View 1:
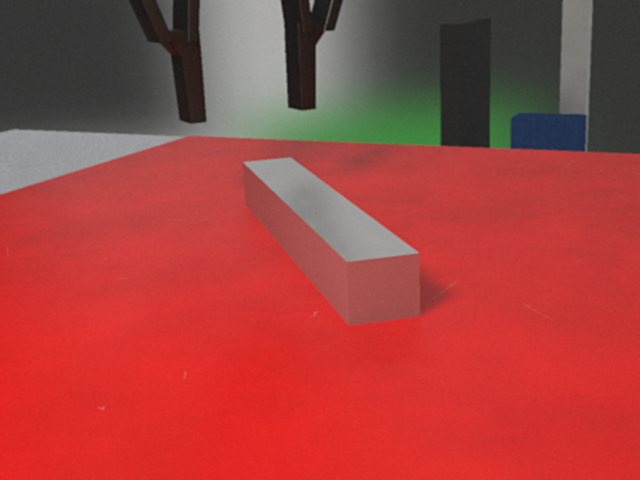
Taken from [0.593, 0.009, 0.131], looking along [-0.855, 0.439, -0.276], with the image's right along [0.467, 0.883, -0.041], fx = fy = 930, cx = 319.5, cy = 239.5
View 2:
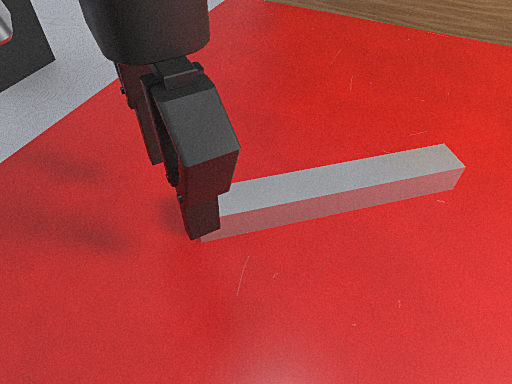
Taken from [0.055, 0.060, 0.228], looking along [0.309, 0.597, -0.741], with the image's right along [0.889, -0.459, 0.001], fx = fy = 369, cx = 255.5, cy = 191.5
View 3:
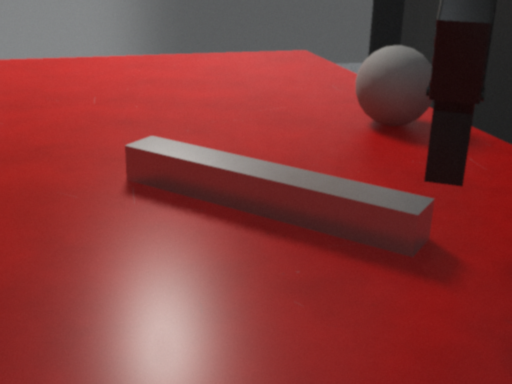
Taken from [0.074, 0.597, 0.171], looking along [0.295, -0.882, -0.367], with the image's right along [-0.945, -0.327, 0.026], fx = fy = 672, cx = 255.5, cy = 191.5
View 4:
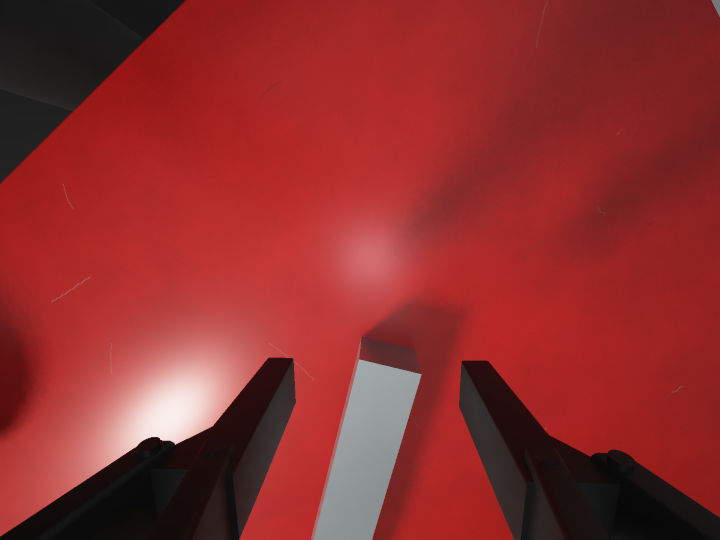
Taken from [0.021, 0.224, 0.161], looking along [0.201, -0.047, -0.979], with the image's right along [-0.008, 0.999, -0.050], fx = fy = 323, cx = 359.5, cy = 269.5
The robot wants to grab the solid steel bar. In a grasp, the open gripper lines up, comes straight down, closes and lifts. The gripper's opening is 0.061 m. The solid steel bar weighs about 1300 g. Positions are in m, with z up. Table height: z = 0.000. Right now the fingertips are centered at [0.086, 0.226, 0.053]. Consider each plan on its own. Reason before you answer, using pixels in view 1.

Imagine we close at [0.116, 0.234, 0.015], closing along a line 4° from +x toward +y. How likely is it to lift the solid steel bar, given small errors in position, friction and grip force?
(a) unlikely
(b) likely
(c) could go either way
Open fingertips: [262, 175] and [314, 193]
Their height above the table: 0.015 m
Way in: a finger hits the solid steel bar at [299, 176].
Answer: a

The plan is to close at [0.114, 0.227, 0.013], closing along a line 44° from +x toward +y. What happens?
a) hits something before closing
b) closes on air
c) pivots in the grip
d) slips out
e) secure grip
Open fingertips: [227, 186] and [325, 189]
Their height above the table: 0.013 m
Way in: clear.
The fingers overlap it by 0.013 m from their tips.
Width at the pads: 0.046 m
Once gripped, the pads press on it about 30° from head-on.
Weight: about 1300 g
Center of mass: [313, 223], 0.085 m horizontally from the middle of where it's gripped
That's more twist than the pads can resist.
Answer: c
